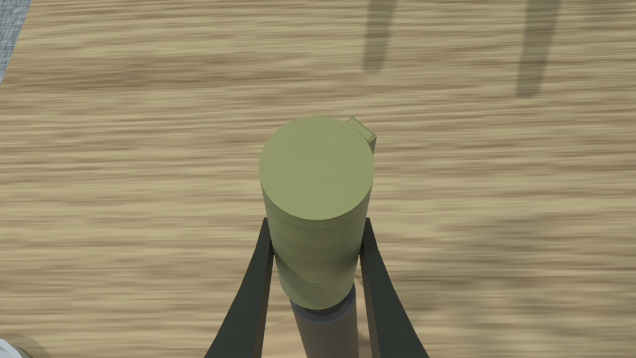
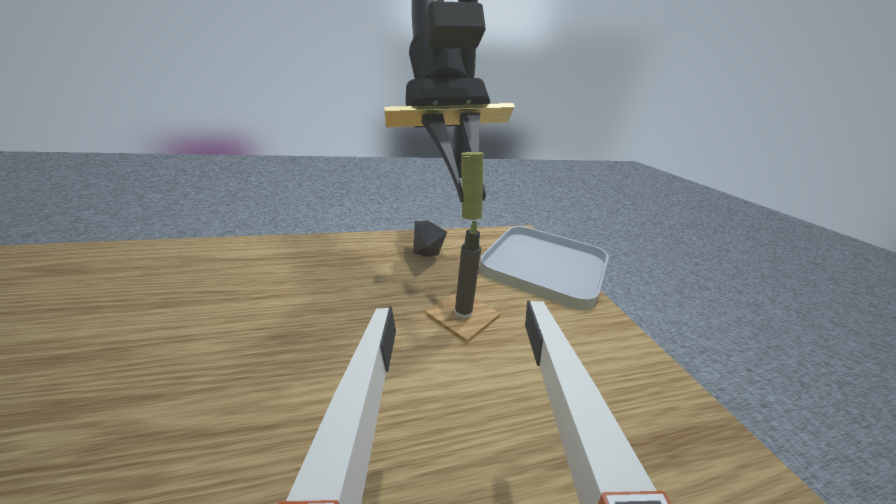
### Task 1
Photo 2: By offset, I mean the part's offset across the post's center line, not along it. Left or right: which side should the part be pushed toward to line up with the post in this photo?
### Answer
right

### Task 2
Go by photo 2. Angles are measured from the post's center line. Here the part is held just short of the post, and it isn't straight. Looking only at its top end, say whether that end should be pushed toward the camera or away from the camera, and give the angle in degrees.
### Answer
Toward the camera, 4°

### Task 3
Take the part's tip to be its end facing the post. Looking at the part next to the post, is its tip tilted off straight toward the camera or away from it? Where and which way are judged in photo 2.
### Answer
Its tip is tilted off toward the camera.

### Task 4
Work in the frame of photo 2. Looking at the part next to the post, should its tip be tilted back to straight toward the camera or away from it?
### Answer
Its tip should be tilted back away from the camera.

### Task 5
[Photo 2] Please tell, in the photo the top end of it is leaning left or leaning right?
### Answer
left

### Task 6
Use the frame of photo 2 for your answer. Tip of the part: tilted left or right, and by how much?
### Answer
Right by 6°

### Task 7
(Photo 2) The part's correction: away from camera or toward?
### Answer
Toward the camera.
